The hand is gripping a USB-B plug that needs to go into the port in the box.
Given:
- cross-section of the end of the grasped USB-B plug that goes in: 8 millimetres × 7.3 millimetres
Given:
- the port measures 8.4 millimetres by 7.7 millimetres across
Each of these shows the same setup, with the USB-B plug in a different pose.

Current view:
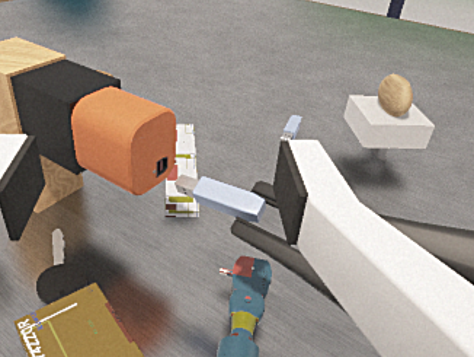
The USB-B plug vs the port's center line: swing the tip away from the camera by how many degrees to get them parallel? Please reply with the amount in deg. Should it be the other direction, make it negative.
+2

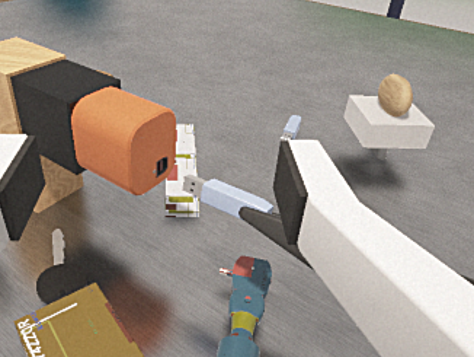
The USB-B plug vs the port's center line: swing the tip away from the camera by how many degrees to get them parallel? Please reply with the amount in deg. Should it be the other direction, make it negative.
+3
